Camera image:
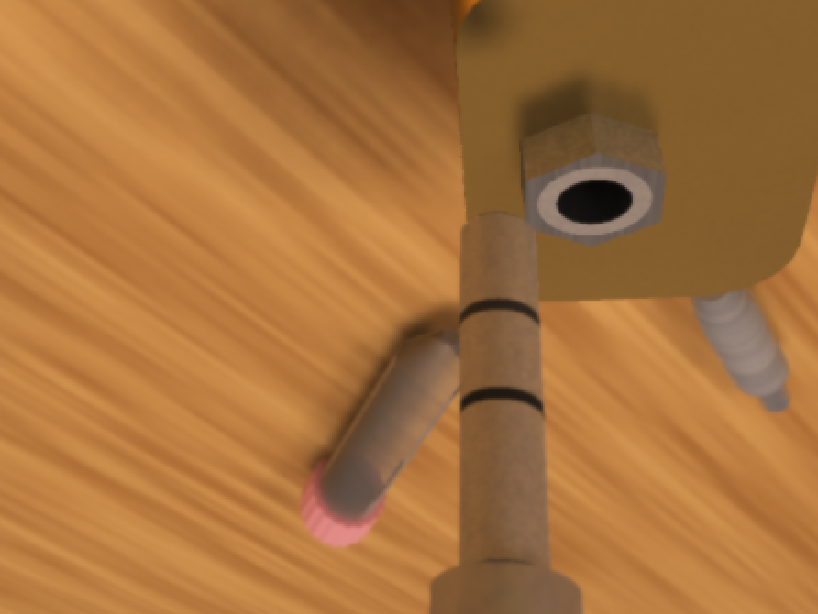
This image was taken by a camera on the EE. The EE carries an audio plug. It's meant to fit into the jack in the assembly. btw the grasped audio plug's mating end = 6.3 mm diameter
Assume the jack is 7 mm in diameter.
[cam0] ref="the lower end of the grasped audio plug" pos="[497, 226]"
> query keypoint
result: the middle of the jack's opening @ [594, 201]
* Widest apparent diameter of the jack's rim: 77 px
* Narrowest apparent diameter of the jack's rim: 45 px
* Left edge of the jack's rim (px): [556, 205]
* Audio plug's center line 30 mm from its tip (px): [505, 592]
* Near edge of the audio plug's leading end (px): [494, 211]
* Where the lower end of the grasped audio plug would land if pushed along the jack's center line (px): [491, 159]
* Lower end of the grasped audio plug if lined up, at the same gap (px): [604, 268]
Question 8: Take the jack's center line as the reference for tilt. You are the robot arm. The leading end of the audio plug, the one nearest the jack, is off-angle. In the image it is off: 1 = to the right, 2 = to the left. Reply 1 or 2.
1
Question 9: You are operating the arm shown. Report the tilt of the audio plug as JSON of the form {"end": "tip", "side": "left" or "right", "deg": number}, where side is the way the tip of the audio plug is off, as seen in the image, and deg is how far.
{"end": "tip", "side": "right", "deg": 3}
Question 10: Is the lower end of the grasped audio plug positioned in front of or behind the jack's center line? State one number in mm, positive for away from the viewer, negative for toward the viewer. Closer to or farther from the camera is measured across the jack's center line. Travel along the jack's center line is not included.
-8
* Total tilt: 3°
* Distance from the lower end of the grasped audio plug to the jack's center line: 12 mm
